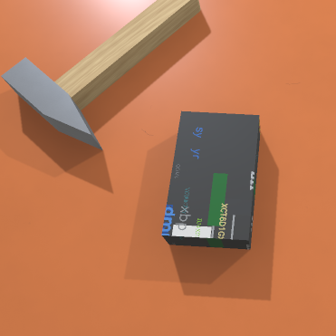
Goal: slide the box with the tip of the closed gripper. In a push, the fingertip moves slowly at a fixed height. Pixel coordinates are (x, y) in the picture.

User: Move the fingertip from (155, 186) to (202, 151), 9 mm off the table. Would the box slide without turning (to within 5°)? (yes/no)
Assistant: no

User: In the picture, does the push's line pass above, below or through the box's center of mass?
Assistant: Above it

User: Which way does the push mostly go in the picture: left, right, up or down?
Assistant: right
